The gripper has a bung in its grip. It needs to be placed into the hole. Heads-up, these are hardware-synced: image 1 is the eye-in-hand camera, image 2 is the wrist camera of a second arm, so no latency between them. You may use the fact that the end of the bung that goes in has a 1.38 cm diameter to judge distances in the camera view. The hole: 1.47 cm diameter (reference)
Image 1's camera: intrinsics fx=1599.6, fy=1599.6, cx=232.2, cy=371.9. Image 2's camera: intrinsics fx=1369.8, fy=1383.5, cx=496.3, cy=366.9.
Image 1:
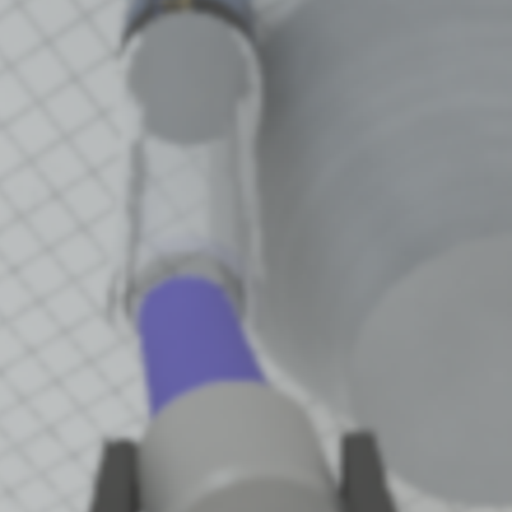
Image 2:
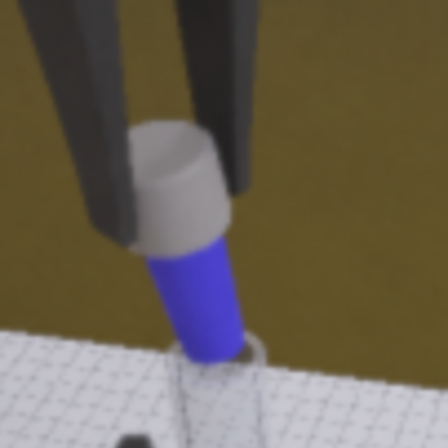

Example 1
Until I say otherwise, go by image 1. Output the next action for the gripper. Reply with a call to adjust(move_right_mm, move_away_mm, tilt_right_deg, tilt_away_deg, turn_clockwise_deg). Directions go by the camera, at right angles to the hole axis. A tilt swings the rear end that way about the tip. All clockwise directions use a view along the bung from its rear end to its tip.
adjust(0.0, 0.0, -9, 0, 0)
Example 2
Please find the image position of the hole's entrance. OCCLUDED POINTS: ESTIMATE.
(185, 305)
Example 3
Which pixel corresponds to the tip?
(184, 318)
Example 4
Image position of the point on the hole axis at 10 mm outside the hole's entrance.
(184, 349)
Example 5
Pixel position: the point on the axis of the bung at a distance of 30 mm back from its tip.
(229, 467)
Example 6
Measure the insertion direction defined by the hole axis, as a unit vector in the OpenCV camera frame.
[-0.02, -0.54, 0.84]
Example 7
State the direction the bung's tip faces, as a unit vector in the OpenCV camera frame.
[-0.18, -0.54, 0.83]
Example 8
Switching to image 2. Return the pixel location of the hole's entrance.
(215, 356)
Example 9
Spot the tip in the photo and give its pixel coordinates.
(213, 344)
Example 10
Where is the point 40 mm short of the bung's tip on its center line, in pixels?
(159, 167)
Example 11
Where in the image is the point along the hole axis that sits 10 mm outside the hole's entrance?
(210, 313)
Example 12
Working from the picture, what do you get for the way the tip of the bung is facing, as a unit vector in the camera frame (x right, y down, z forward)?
[0.08, 0.72, 0.69]
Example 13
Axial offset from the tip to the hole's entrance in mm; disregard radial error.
2.9 mm
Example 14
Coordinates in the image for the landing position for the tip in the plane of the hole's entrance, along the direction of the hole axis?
(215, 356)
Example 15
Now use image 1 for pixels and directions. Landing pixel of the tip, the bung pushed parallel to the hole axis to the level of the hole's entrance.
(185, 305)
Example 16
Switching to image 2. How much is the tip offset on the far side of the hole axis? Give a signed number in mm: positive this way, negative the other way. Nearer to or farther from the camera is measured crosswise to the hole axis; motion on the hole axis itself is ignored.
0.1
